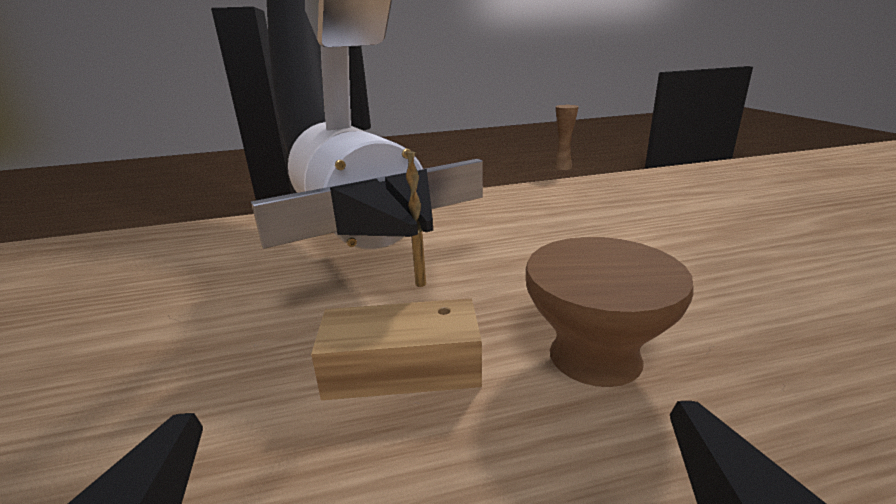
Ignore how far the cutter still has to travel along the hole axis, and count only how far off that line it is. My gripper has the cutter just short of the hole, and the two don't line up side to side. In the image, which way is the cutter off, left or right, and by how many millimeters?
Left, 9.3 mm
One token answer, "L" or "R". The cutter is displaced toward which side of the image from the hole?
L
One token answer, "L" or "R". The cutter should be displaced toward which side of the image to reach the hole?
R
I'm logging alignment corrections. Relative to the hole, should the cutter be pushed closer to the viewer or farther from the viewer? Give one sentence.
It should be pushed closer to the viewer.
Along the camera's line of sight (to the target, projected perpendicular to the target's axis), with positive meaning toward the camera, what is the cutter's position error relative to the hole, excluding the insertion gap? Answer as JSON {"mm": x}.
{"mm": -18.8}
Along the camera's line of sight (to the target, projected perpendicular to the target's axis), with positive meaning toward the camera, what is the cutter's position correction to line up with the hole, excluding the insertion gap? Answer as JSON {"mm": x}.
{"mm": 18.8}
